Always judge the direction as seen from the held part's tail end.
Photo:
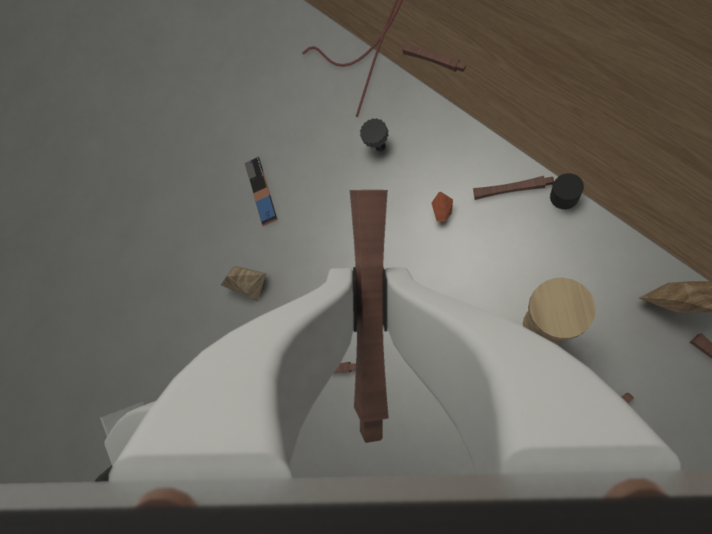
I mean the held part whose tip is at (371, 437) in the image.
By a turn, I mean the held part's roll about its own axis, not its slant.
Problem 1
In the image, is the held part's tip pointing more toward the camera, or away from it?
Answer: away
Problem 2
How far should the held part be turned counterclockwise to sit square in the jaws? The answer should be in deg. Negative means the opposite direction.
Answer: -14
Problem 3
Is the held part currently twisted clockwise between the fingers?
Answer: no
